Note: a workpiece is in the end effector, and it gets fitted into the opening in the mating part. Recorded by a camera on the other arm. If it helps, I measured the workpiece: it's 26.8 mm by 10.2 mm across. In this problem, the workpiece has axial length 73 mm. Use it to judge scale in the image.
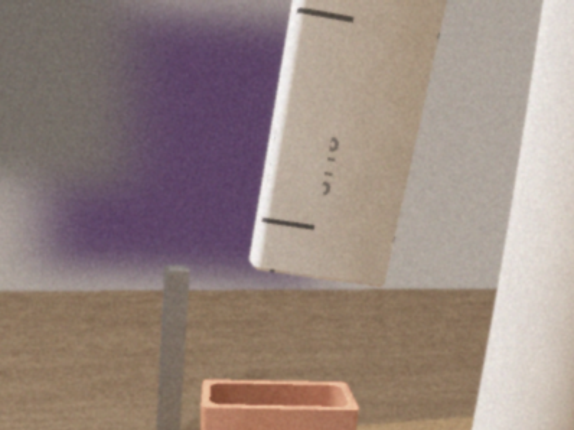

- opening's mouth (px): (277, 394)
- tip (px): (315, 274)
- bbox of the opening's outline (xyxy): [209, 382, 350, 407]
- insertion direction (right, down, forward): [-0.01, 0.95, 0.30]
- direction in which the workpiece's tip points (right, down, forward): [-0.15, 0.95, 0.26]

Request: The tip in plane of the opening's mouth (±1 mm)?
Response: no
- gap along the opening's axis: 27 mm
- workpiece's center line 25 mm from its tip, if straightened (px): (323, 148)
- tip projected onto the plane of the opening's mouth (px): (308, 396)

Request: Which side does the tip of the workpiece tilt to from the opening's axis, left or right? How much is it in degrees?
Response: left, 7.4°

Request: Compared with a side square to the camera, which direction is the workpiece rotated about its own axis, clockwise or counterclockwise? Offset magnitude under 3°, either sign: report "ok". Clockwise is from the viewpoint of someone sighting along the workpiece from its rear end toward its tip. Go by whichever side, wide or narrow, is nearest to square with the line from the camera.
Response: counterclockwise

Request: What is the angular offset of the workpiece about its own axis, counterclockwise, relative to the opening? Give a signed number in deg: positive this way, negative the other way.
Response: 4.1

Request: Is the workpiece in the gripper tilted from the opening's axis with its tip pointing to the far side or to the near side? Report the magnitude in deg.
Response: near side, 3.2°

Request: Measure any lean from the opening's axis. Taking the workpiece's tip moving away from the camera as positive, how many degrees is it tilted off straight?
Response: -3.2°
